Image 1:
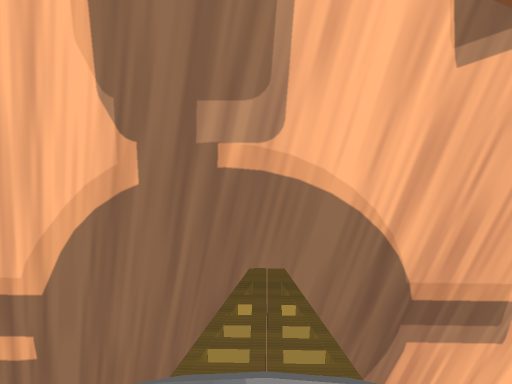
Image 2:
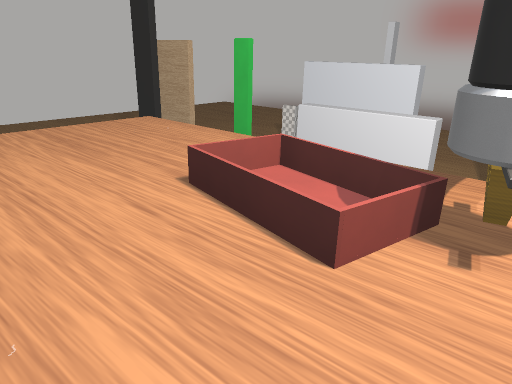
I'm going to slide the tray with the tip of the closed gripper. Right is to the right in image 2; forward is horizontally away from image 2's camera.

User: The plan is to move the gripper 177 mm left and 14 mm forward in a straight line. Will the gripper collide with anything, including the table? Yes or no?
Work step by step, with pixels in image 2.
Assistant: Path of the gripper's tip: (494, 222) to (253, 209)
Height above the table: 14 mm to 14 mm
After 33 mm, a finger hits the tray at (441, 180).
Answer: Yes
